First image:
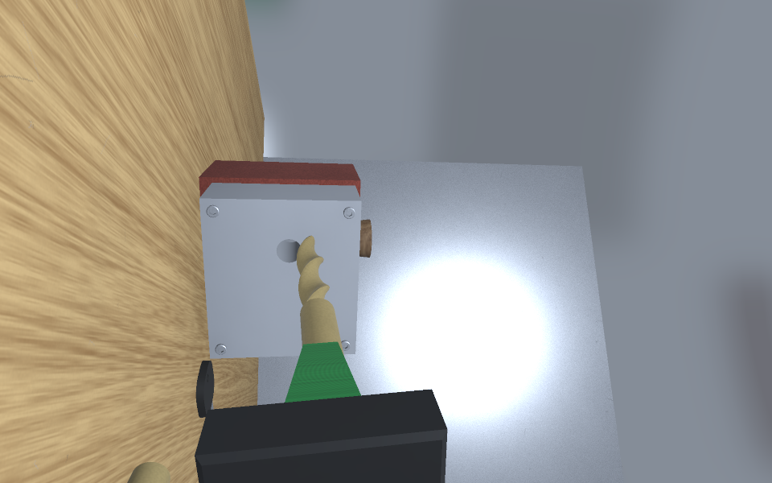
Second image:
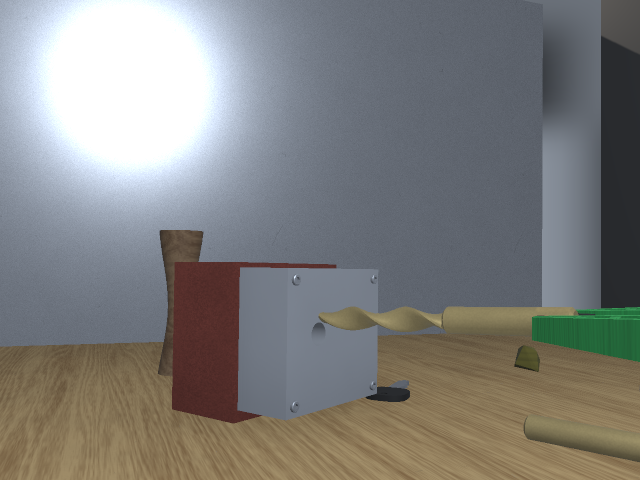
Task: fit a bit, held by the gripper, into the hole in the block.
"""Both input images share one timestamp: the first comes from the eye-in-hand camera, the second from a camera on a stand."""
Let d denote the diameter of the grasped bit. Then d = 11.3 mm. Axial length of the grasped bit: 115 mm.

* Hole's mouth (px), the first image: (289, 251)
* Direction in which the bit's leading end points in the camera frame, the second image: [-0.80, 0.05, 0.60]
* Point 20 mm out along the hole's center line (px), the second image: (351, 337)
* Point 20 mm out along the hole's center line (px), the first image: (287, 267)
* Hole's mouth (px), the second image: (318, 333)
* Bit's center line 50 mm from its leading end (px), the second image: (417, 319)
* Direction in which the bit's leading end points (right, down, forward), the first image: [-0.19, -0.33, 0.93]
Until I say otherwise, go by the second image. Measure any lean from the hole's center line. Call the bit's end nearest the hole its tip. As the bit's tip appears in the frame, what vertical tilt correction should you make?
Tip tilted up
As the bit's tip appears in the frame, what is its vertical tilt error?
Tip tilted down
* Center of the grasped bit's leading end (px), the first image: (308, 247)
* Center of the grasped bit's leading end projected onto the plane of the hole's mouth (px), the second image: (313, 316)
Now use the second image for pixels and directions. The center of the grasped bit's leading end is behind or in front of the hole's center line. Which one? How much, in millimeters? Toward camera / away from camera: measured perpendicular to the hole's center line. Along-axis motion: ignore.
In front, 6 mm
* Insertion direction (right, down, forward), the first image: [-0.15, -0.33, 0.93]
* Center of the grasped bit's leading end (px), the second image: (325, 317)
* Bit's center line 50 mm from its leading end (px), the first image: (314, 294)
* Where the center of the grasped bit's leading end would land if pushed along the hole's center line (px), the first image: (308, 241)
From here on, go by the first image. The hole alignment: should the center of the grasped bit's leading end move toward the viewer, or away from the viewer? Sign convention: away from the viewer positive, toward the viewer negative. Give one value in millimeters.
+5
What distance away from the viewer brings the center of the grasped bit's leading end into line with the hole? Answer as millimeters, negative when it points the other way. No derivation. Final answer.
+5
